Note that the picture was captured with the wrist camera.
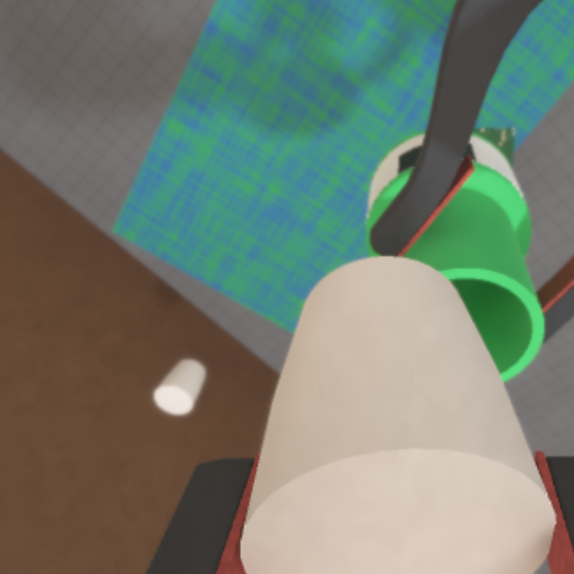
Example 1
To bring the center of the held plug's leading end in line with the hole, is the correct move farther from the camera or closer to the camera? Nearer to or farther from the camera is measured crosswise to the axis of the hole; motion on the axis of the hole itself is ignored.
farther
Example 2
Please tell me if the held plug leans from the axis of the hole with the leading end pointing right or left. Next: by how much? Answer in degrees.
left, 4.7 degrees
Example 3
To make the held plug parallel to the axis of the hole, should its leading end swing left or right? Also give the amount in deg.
right, 4.7 degrees
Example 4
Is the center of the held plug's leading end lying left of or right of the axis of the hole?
left
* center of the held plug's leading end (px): [383, 324]
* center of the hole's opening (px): [461, 335]
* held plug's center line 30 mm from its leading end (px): [395, 476]
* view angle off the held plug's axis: 40.6 degrees
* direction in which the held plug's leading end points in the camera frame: [-0.07, -0.52, 0.85]
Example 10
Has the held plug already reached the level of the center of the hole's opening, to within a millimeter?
no
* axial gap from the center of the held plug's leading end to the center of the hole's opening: 25.3 mm
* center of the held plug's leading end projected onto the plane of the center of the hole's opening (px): [386, 247]
